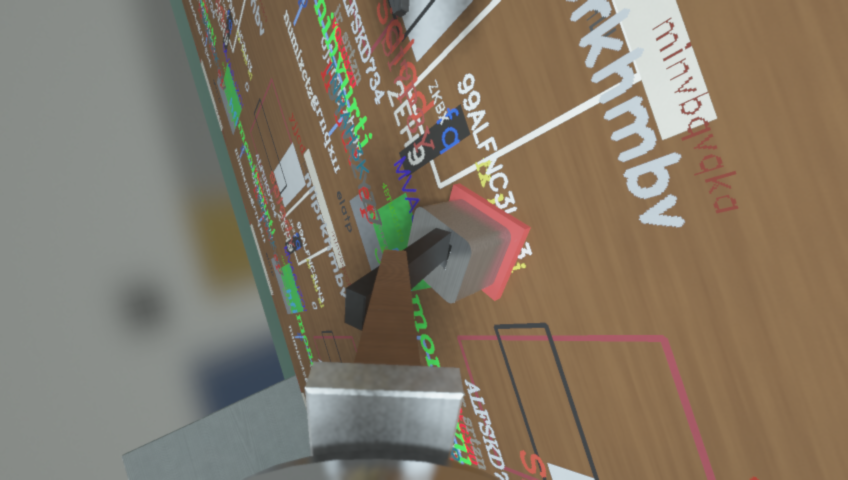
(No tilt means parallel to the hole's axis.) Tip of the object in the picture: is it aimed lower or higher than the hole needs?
higher
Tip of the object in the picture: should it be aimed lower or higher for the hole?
lower
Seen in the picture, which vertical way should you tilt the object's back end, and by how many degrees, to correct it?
Up, 11°
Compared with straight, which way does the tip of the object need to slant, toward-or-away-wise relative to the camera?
Toward the camera
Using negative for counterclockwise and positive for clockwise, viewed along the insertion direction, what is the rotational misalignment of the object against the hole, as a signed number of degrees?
-9°
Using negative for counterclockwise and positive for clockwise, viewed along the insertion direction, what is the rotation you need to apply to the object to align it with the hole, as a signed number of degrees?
+9°
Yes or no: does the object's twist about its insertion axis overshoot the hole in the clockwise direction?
No
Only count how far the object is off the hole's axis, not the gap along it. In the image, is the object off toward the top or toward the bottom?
Top
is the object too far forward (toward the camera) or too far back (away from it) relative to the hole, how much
too far forward, 6 mm
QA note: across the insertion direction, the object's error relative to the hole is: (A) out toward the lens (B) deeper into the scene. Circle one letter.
A
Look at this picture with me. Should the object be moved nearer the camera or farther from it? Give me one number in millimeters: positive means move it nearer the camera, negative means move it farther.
-6 mm
